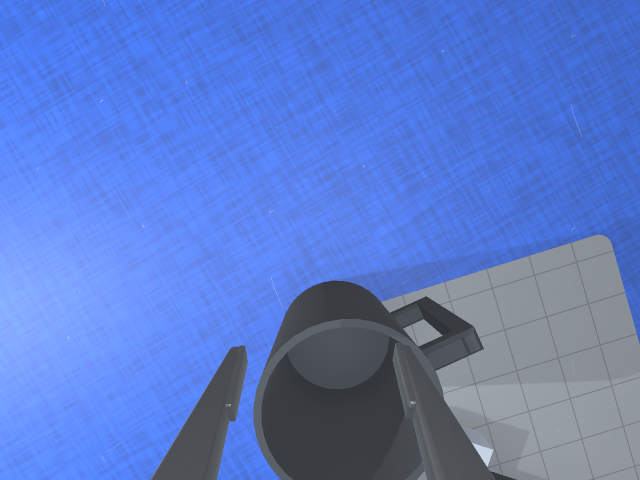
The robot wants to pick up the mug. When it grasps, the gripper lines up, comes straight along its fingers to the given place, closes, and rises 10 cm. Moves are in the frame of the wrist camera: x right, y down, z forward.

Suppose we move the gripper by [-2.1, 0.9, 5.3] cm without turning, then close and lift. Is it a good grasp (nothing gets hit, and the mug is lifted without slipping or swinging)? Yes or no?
Yes

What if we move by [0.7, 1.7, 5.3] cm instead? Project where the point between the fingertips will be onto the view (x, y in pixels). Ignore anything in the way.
[332, 349]

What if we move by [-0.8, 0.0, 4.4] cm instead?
[303, 322]
